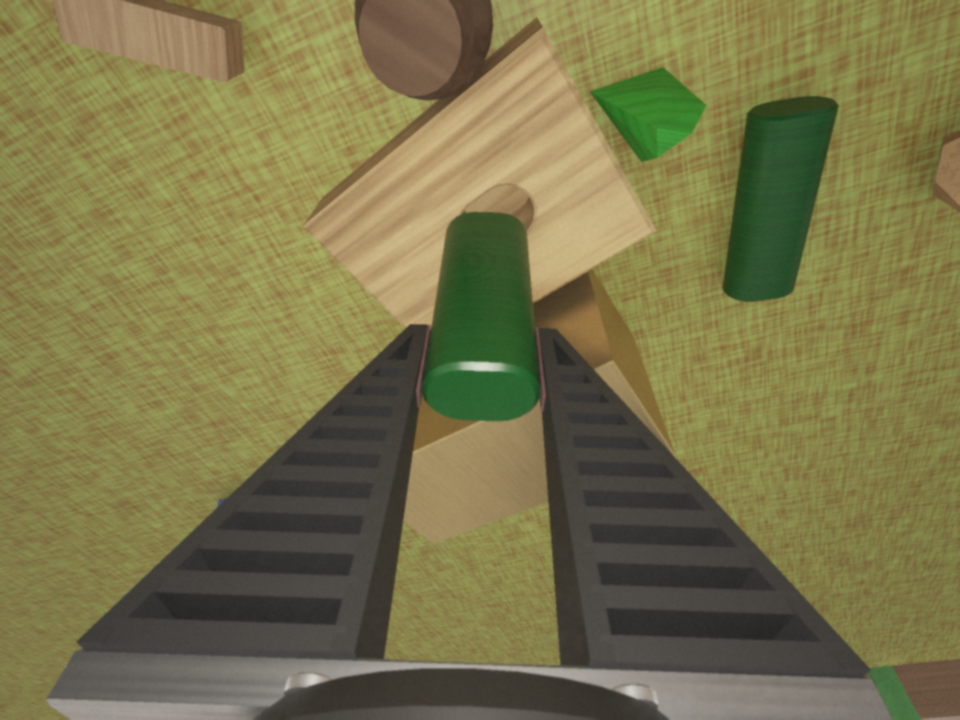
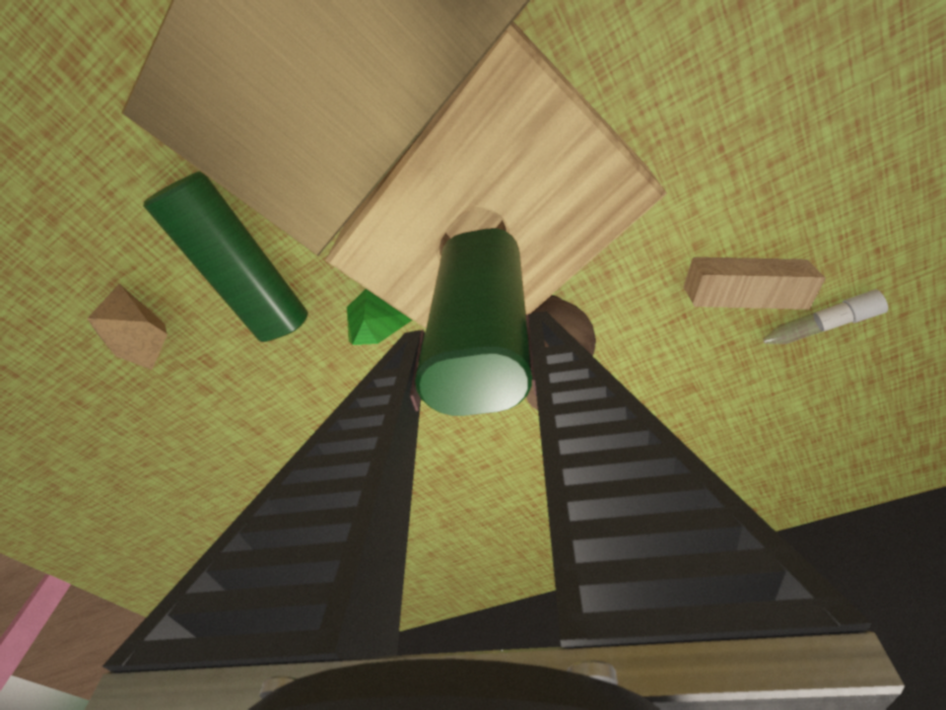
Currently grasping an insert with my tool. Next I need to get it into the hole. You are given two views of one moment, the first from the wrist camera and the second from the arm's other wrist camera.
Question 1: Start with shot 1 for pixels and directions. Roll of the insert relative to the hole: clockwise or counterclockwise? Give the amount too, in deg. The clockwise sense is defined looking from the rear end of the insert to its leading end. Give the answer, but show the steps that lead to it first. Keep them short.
Across its leading end, its midline runs from (449, 236) to (523, 238)
Matched to the hole, that would run from (457, 256) to (517, 217)
So it's rolled about 38° clockwise
Final answer: 38 deg clockwise
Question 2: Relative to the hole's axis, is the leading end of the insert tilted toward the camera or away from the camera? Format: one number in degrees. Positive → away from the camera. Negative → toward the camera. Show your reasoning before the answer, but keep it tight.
Leading end at (486, 237)
50 mm back along its center line: (482, 337)
If it were straight, that would be at (483, 326)
The difference has a component of 10.7 px away from the camera
At about 3.23 px/mm, that's 10.7 / 3.23 = 3.3 mm
Its rear end leans asin(3.3 / 50) = 4° that way, so its leading end points toward the camera
Final answer: -4
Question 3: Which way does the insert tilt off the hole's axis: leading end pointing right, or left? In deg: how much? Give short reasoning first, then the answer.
Leading end at (486, 237)
50 mm back along its center line: (482, 337)
If it were straight, that would be at (483, 326)
The difference has a component of 0.6 px left
At about 3.98 px/mm, that's 0.6 / 3.98 = 0.2 mm
Its rear end leans asin(0.2 / 50) = 0° that way
Final answer: 0 deg
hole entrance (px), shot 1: (496, 221)
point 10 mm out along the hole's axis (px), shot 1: (496, 233)
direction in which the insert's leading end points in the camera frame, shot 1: [0.03, -0.68, 0.73]
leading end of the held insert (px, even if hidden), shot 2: (480, 255)
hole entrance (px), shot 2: (472, 243)
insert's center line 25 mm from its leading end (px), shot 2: (478, 290)
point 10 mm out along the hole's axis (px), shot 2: (471, 256)
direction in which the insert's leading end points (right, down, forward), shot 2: [0.04, -0.58, 0.81]
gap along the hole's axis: 11.3 mm
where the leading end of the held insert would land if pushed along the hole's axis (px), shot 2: (480, 240)
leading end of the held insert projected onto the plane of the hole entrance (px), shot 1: (486, 222)
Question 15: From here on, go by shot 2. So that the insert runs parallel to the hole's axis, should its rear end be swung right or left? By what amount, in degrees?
1 deg right
